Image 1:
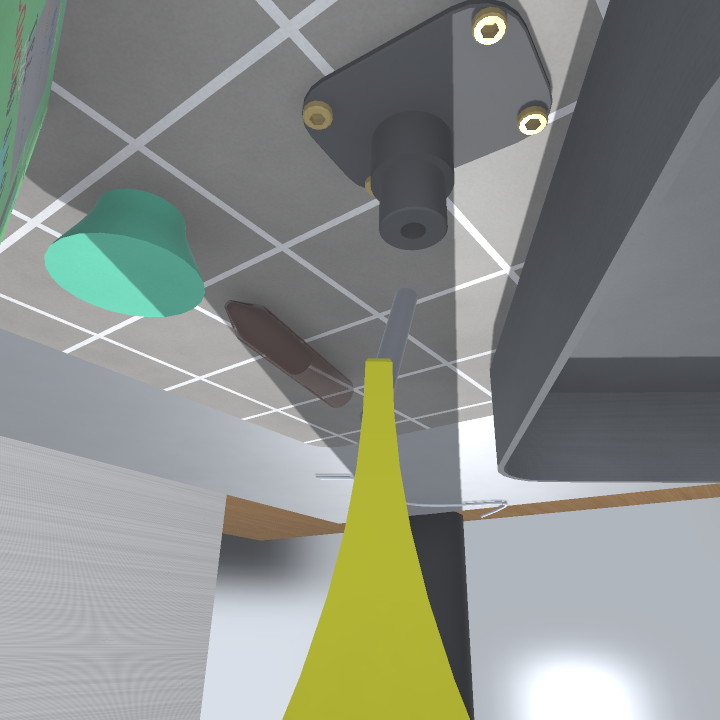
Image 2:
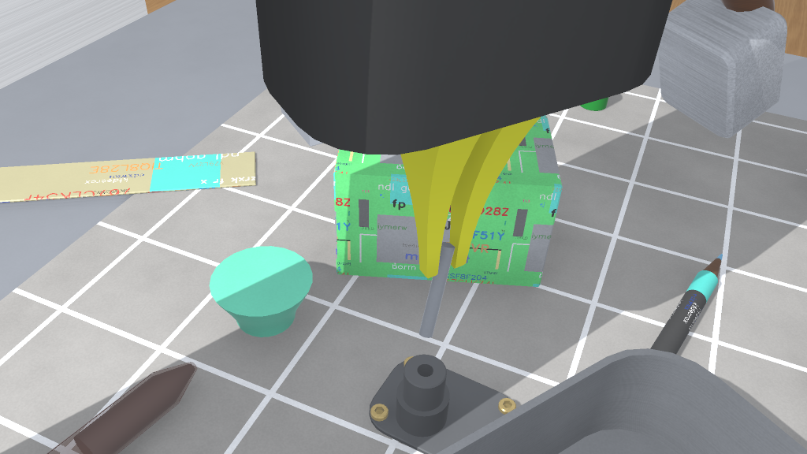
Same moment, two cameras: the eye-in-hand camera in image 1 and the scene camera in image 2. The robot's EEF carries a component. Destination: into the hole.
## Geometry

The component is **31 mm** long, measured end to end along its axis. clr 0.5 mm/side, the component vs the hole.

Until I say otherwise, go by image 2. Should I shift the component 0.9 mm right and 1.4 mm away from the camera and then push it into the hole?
Not yet. That move goes the wrong way. Tilt the component's rear end 8 deg left and 20 deg toward the camera, pivoting on its tip. Move the component 0.9 mm right and 1.4 mm toward the camera. Then guide it straight in.
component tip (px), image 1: (406, 296)
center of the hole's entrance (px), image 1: (413, 230)
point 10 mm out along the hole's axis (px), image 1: (414, 270)
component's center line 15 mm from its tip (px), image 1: (392, 348)
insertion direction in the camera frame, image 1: [0.02, -0.90, 0.43]
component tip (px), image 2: (425, 334)
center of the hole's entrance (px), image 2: (425, 370)
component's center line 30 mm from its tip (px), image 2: (447, 249)
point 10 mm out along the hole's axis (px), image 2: (427, 350)
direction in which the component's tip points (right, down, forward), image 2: [-0.20, 0.92, 0.34]
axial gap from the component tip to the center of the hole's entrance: 16.2 mm
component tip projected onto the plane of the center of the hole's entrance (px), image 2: (422, 366)
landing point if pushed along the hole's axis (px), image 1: (405, 230)

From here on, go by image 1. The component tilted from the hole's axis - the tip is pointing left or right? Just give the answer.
right

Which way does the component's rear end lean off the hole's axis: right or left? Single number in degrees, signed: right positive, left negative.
-10
